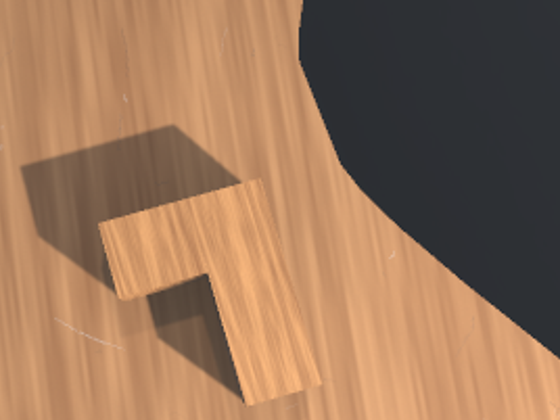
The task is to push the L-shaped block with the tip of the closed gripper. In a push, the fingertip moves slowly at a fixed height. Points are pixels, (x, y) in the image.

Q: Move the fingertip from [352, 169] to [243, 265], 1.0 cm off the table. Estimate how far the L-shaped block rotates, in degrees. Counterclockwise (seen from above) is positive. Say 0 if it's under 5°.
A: 0
